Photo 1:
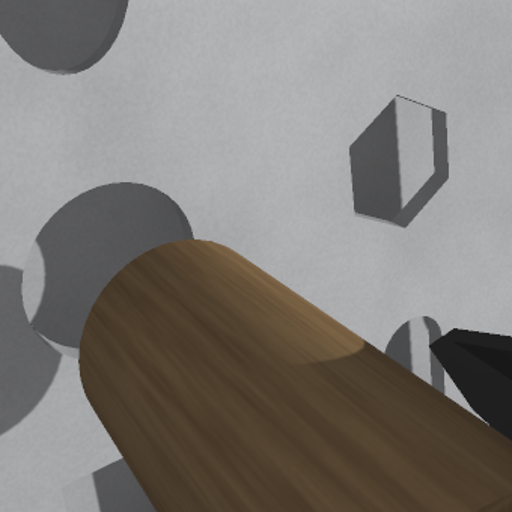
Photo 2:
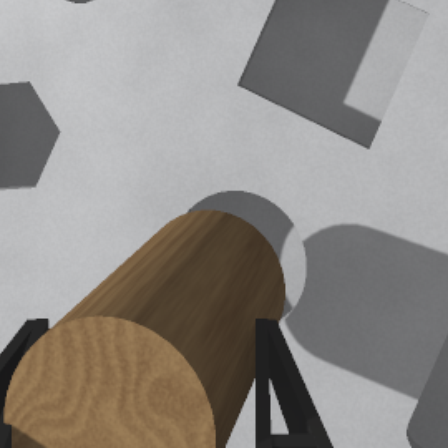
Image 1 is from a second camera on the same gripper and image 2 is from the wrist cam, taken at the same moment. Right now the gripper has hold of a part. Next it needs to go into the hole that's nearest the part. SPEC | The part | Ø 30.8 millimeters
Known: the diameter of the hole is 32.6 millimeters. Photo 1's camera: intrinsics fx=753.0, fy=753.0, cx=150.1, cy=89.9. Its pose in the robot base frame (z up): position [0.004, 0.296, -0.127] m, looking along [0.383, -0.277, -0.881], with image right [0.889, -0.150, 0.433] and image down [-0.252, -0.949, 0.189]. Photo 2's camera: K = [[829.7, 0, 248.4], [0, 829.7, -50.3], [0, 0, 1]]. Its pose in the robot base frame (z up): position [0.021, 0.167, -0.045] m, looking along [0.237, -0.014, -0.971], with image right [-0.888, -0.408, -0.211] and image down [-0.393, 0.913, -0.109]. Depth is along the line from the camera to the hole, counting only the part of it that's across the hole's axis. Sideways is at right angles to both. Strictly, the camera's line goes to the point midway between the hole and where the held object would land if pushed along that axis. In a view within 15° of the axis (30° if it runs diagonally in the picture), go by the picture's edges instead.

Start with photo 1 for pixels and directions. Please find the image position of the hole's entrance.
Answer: [113, 272]
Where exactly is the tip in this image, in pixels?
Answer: [178, 340]
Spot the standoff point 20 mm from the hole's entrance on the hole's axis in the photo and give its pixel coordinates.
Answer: [165, 326]
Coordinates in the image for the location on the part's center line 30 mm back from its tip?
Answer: [295, 461]
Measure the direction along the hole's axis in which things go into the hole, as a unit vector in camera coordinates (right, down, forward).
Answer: [-0.43, -0.19, 0.88]
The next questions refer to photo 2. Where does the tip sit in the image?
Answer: [211, 286]
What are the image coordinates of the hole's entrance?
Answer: [236, 262]
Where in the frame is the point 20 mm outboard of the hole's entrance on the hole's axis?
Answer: [215, 287]
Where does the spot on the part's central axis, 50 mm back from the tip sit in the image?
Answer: [125, 405]
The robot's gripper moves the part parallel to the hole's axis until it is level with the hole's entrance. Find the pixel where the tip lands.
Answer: [236, 257]
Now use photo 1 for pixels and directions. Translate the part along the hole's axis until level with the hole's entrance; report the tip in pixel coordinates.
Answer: [116, 276]
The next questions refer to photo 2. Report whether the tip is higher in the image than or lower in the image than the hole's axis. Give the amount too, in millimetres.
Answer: higher, 1 mm
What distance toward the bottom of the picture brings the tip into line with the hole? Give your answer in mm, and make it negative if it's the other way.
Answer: 1
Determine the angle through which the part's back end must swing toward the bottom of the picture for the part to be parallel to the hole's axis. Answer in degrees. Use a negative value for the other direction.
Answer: -3
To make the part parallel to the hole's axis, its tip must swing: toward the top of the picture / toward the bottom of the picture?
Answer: down
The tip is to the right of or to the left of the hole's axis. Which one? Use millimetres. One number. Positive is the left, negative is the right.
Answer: 0
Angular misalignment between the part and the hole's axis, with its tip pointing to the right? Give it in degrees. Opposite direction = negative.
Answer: 0
